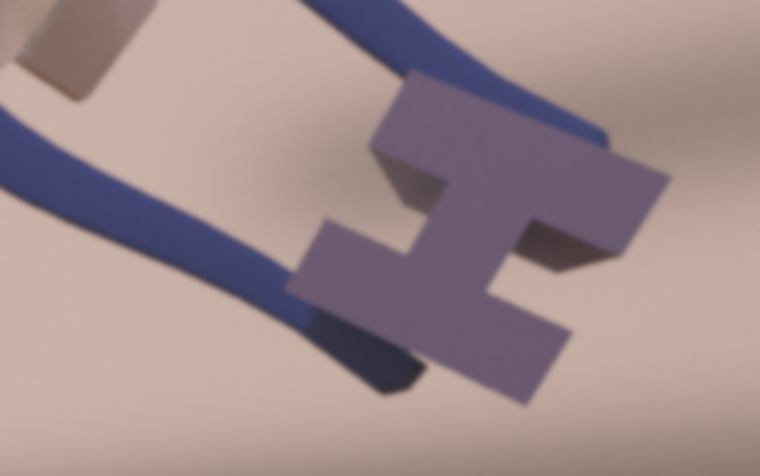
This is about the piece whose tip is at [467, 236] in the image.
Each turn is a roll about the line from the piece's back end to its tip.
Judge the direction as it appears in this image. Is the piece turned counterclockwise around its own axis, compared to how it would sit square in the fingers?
yes
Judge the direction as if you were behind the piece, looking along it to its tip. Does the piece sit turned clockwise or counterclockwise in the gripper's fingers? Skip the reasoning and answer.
clockwise
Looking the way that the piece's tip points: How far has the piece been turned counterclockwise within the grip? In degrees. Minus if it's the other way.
-9
